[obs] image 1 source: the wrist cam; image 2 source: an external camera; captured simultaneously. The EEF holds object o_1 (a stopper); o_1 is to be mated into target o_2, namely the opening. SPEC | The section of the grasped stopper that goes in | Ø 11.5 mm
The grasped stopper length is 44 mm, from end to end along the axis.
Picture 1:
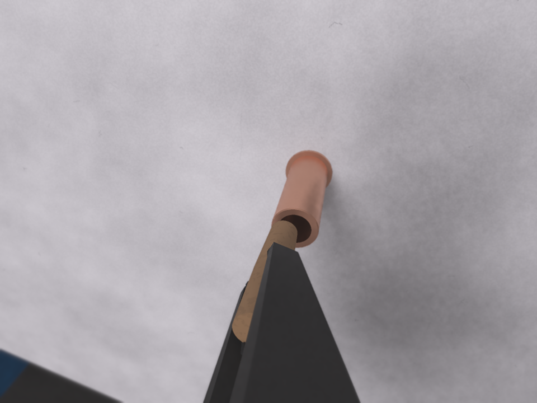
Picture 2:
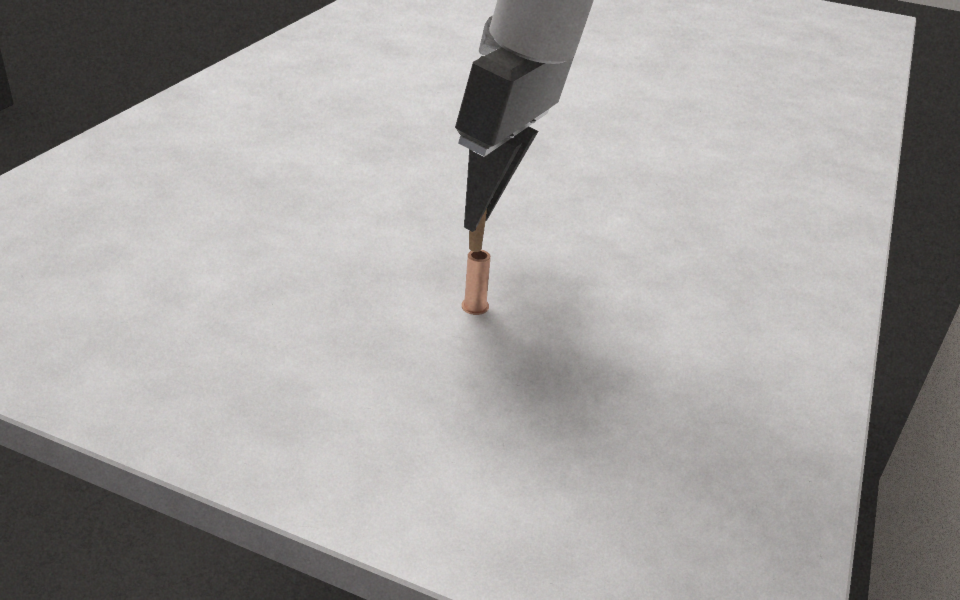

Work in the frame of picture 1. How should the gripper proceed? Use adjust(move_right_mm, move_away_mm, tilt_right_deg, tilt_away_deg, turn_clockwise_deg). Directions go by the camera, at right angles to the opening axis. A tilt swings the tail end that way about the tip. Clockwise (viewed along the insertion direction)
adjust(3.3, 0.9, 0, 0, 0)
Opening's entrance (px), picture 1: (294, 229)
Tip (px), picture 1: (283, 232)
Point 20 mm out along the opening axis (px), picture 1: (285, 264)
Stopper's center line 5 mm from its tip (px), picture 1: (281, 240)
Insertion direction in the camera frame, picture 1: [0.19, -0.50, 0.85]
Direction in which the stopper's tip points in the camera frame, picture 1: [0.19, -0.50, 0.85]
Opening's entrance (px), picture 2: (479, 255)
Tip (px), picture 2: (475, 248)
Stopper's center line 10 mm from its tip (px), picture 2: (476, 236)
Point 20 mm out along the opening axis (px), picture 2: (481, 231)
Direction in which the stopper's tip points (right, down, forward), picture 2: [-0.07, 0.81, 0.58]
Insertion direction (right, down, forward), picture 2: [-0.07, 0.81, 0.58]
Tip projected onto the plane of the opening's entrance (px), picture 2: (474, 253)
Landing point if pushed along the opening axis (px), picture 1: (286, 224)

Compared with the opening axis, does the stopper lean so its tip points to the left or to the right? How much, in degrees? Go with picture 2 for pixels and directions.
0°
